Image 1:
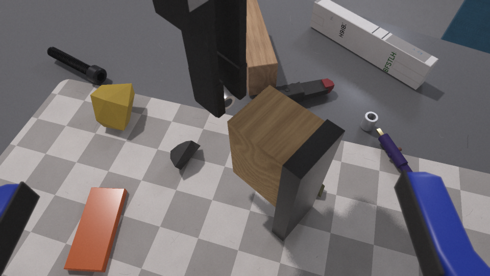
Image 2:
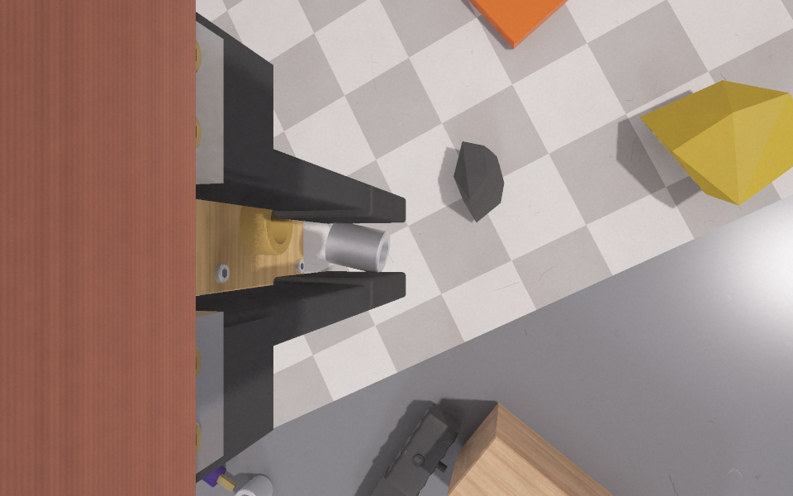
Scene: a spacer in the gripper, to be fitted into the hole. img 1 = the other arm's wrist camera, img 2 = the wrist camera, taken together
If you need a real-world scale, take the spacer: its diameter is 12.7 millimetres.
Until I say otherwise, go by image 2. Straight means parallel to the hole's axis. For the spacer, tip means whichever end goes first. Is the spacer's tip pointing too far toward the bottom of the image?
No
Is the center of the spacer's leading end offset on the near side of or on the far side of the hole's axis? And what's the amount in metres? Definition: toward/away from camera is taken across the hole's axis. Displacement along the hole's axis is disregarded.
near side, 0.0002 m
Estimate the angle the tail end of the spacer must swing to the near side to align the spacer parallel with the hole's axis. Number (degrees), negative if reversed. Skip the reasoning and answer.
-1
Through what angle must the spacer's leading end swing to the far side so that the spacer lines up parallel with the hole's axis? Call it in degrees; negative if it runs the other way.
-1
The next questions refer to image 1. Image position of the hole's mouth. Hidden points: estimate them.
x=239, y=121
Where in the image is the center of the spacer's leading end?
x=227, y=103
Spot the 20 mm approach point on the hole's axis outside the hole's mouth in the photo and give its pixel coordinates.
x=218, y=105
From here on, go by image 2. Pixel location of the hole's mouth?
x=280, y=222
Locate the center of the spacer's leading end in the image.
x=333, y=241
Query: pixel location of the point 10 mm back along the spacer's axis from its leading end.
x=365, y=249
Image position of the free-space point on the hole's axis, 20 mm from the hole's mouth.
x=343, y=222
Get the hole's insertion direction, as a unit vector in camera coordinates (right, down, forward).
[-0.97, 0.00, 0.23]
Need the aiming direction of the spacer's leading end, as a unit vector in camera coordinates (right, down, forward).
[-0.95, -0.21, 0.24]
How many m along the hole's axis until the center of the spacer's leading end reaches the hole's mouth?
0.0171 m
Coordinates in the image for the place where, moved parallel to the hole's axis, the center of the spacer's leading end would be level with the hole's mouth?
x=280, y=241
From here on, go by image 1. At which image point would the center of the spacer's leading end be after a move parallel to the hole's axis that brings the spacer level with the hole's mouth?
x=245, y=116
